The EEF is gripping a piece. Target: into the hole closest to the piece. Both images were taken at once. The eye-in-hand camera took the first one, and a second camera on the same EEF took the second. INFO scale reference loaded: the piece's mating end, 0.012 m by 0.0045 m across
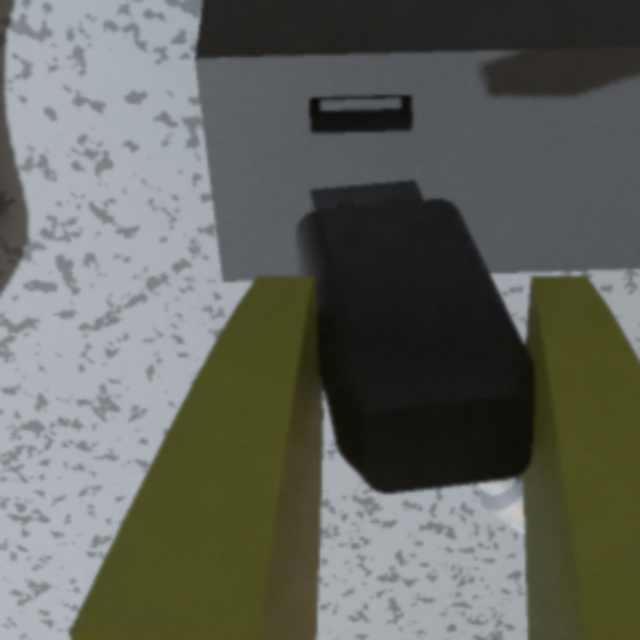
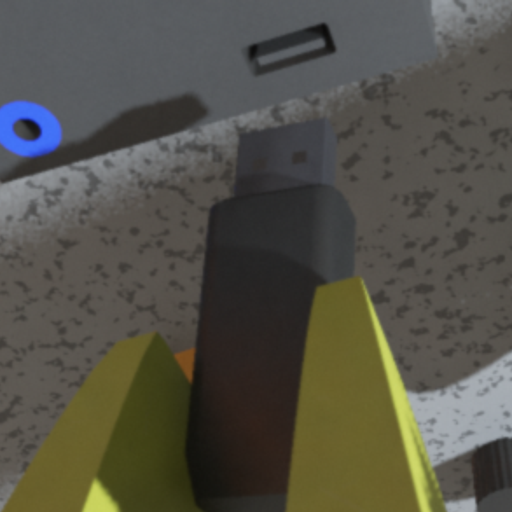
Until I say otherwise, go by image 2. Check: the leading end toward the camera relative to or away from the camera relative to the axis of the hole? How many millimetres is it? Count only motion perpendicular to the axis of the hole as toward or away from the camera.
0 mm
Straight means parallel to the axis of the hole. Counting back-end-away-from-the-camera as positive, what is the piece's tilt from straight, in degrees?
13 degrees
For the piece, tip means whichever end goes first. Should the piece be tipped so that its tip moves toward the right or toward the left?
Its tip should move toward the left.
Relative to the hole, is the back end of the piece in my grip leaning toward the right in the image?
No
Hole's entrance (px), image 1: [361, 114]
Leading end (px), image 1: [363, 202]
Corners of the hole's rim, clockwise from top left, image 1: [308, 97], [413, 94], [413, 131], [310, 133]
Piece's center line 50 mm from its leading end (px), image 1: [447, 440]
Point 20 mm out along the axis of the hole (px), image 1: [364, 210]
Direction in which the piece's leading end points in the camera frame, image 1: [-0.17, -0.51, 0.84]
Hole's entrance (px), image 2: [288, 50]
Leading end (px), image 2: [288, 134]
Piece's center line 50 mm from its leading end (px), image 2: [262, 502]
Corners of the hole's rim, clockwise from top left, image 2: [239, 48], [326, 21], [337, 52], [252, 77]
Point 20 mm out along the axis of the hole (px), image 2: [288, 144]
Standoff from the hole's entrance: 18 mm
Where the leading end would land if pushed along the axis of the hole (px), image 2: [288, 49]
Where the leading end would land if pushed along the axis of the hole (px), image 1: [361, 115]
